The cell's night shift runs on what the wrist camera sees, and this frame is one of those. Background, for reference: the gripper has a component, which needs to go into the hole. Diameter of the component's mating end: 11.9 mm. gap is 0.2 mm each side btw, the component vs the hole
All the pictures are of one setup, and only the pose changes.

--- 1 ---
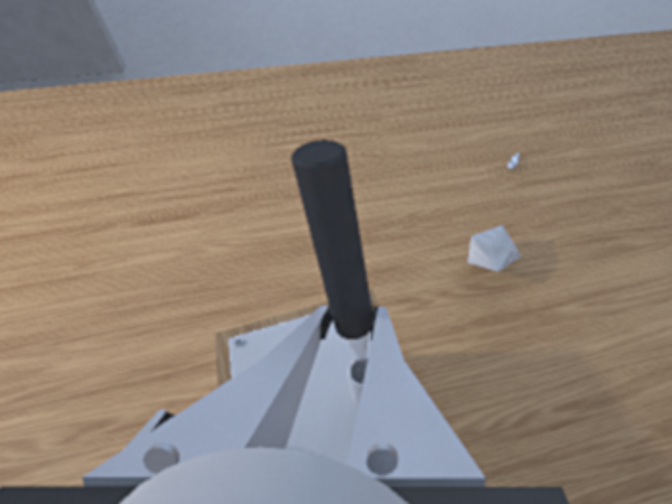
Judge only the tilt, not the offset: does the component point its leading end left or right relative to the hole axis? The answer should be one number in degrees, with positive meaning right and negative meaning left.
2.2
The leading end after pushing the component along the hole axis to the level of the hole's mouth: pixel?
(363, 370)
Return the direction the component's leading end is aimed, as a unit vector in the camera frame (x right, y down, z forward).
[0.05, 0.79, 0.61]

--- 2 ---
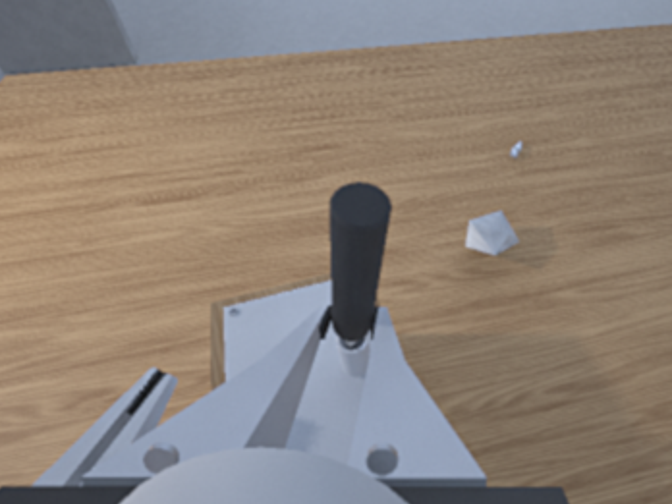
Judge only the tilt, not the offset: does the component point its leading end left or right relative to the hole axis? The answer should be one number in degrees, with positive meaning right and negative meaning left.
-5.0
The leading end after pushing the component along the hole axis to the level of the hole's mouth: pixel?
(351, 346)
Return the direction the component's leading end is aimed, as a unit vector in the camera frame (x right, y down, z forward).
[-0.14, 0.58, 0.80]
